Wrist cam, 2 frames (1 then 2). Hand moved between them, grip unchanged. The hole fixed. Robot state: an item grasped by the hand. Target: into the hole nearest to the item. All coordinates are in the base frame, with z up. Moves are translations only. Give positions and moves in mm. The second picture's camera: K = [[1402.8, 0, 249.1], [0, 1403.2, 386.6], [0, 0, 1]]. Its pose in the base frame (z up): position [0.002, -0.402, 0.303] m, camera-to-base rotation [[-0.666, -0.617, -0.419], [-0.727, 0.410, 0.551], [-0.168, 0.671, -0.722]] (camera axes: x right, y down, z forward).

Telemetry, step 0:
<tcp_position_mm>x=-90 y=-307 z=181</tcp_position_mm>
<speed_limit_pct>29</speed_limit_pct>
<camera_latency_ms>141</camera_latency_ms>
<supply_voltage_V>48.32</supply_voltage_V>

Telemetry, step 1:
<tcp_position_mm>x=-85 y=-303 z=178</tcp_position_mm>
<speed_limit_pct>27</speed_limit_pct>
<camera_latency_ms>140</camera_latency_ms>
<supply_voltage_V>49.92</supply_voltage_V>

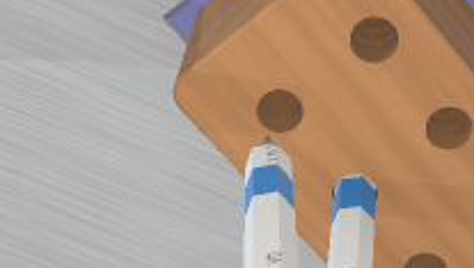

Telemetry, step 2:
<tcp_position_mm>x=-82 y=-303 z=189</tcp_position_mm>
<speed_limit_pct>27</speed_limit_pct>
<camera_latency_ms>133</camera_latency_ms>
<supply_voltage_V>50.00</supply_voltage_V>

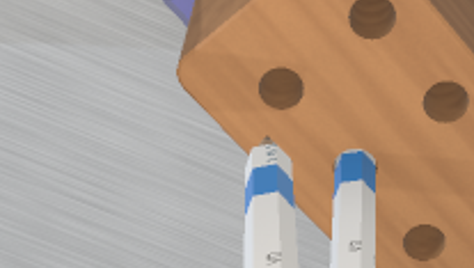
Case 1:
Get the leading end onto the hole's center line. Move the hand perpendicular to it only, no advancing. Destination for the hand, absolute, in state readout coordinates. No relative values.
x=-83 y=-304 z=189
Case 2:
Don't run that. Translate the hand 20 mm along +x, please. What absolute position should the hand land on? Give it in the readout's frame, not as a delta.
x=-62 y=-303 z=189
